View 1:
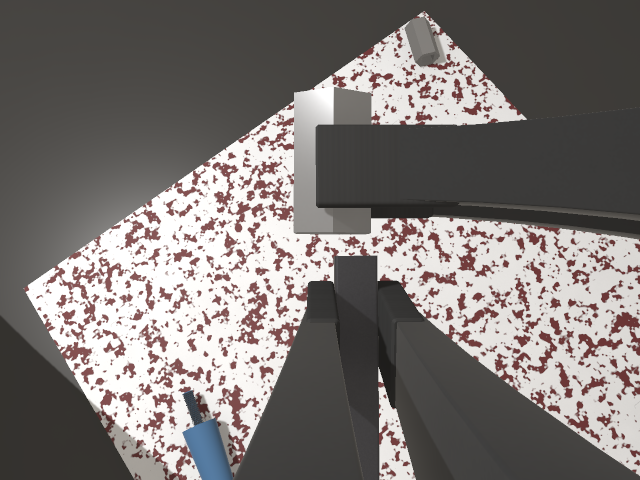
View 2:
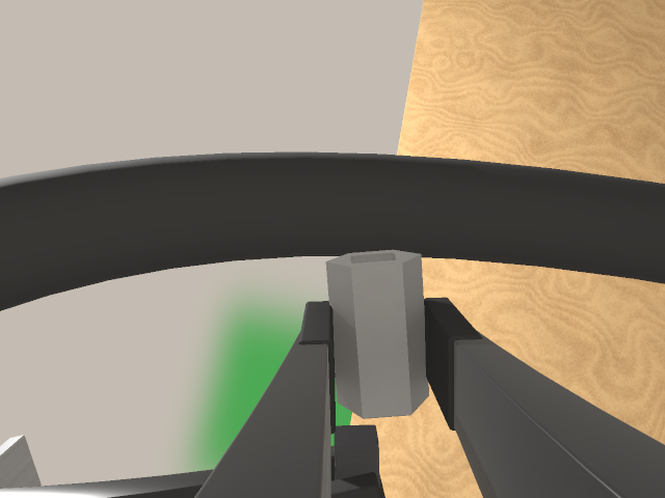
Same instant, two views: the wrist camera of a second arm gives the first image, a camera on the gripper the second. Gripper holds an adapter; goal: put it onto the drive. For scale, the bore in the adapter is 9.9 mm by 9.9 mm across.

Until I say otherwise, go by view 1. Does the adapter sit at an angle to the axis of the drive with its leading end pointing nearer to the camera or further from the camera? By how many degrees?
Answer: 3 degrees further
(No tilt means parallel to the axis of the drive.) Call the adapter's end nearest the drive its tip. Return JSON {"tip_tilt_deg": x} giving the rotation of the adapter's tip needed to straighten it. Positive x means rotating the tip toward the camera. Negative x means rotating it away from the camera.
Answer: {"tip_tilt_deg": 3}
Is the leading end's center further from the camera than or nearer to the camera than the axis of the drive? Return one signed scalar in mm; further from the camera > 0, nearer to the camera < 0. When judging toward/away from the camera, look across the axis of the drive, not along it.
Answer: 6.4
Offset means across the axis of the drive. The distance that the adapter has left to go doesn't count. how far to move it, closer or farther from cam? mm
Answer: closer, 6.4 mm
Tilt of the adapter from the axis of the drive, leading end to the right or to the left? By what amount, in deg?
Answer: 1 degree left
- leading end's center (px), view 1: [331, 233]
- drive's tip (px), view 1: [354, 256]
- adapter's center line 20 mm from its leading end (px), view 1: [331, 151]
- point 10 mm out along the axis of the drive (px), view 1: [354, 212]
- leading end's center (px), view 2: [383, 400]
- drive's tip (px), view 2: [355, 434]
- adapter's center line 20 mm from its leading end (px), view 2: [377, 314]
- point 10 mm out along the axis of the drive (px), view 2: [354, 391]
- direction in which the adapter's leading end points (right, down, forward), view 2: [0.08, 0.99, 0.15]
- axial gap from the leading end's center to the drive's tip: 5.5 mm
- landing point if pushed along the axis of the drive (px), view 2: [383, 423]
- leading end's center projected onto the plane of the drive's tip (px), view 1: [331, 256]
